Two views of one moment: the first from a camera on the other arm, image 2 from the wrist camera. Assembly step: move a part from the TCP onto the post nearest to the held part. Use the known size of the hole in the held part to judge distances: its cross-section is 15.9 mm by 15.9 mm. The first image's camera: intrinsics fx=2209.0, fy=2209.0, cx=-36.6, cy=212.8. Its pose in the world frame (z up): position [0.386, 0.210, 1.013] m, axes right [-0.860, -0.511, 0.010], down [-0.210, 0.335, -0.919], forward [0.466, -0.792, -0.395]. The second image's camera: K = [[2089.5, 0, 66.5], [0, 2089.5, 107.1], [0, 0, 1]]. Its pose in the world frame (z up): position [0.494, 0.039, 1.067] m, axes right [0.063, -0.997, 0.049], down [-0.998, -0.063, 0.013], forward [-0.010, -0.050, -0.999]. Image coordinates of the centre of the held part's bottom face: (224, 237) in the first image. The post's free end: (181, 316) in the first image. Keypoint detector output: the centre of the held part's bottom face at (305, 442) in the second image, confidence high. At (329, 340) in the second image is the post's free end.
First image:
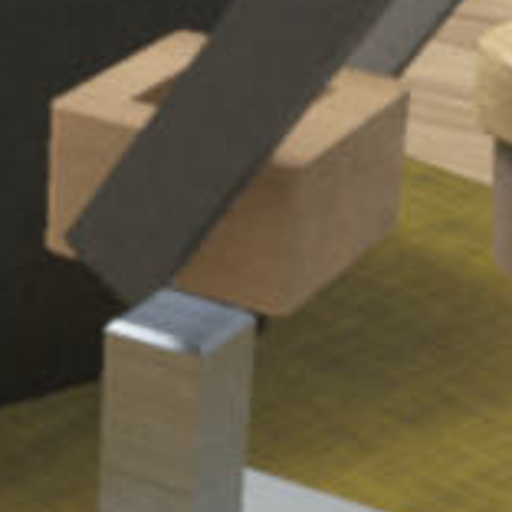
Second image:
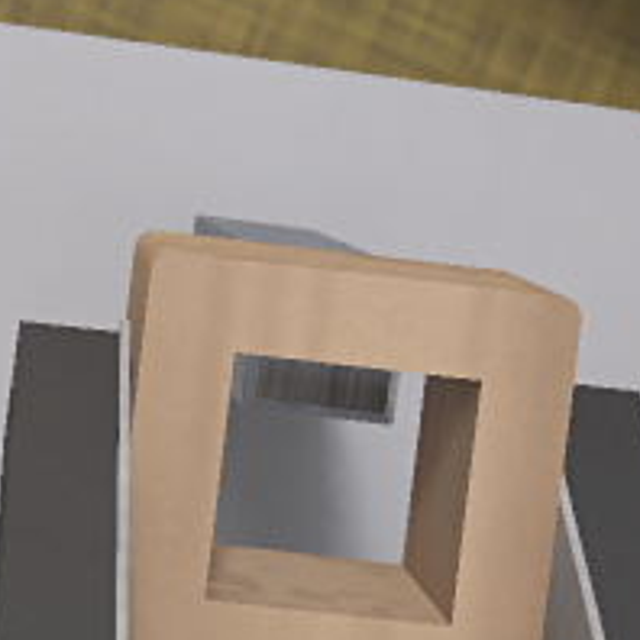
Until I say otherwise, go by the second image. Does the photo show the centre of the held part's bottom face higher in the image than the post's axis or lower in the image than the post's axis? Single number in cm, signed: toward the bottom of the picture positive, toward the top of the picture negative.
0.57
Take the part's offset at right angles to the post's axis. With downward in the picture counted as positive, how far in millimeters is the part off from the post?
+5.7 mm
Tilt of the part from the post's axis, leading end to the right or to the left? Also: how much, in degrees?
Right, 0.8°
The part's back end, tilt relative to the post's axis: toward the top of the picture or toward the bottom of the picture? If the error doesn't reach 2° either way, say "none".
none
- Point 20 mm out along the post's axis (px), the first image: (190, 146)
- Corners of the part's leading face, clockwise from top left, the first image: (42, 249), (172, 164), (400, 224), (284, 321)
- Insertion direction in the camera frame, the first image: [-0.01, 0.92, 0.40]
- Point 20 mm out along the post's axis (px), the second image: (381, 377)
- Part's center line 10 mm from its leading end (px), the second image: (328, 470)
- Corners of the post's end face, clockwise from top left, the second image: (273, 266), (403, 283), (385, 414), (254, 397)
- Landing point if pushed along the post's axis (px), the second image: (279, 415)
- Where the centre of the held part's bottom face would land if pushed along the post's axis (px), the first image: (217, 341)
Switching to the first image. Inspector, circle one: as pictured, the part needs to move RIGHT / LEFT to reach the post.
Left
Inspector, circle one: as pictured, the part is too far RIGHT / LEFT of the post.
Right
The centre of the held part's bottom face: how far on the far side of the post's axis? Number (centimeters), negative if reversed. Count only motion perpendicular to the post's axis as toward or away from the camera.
-0.56
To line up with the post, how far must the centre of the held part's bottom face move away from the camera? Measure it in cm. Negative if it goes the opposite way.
0.56
